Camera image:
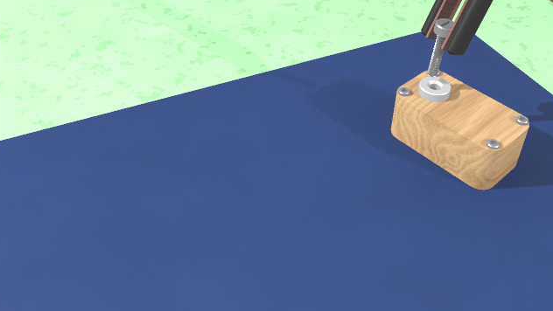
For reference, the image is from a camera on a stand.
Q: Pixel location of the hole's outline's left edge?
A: (429, 84)
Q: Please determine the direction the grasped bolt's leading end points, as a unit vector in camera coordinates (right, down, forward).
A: [-0.08, 0.76, 0.64]
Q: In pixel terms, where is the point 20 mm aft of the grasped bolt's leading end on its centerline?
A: (439, 46)
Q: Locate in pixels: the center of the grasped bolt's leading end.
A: (431, 74)
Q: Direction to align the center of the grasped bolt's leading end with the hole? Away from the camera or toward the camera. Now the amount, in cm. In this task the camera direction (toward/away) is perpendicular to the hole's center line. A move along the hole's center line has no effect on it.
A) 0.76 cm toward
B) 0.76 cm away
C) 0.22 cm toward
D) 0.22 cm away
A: C
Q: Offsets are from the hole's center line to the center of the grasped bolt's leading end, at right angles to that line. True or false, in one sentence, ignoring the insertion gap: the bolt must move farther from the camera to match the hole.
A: False, it must not move farther from the camera.
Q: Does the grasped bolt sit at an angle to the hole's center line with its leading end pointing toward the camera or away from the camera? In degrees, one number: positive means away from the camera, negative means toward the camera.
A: 2
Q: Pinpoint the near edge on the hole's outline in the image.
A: (434, 88)
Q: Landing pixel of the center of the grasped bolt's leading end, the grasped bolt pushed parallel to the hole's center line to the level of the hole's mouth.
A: (430, 81)
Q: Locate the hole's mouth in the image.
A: (435, 85)
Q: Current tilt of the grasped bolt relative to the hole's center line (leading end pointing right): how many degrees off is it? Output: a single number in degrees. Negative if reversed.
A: -3
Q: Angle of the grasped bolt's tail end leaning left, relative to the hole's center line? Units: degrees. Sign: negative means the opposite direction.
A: -3
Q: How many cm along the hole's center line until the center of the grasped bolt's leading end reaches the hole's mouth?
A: 0.57 cm
